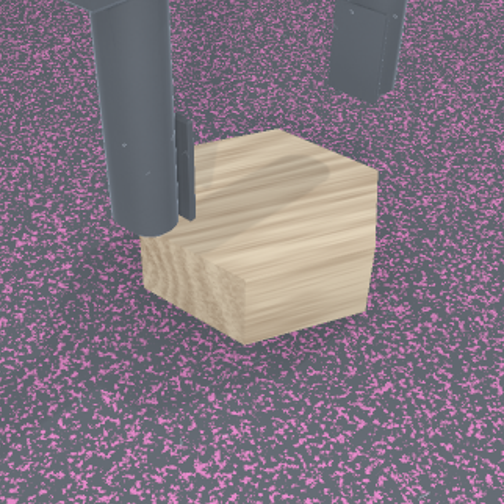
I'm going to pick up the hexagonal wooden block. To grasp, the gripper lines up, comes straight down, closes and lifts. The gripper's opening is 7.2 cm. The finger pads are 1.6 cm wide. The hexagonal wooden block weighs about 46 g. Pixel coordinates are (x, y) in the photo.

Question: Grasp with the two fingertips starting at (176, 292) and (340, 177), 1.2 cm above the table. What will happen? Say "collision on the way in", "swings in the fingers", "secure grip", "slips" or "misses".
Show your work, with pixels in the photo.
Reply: Way in: clear.
The fingers overlap it by 1.1 cm from their tips.
Width at the pads: 6.2 cm
Once gripped, the pads press on it head-on.
Weight: about 46 g
Center of mass: (262, 228), 0.2 cm horizontally from the middle of where it's gripped
The pads can hold that.
Answer: secure grip
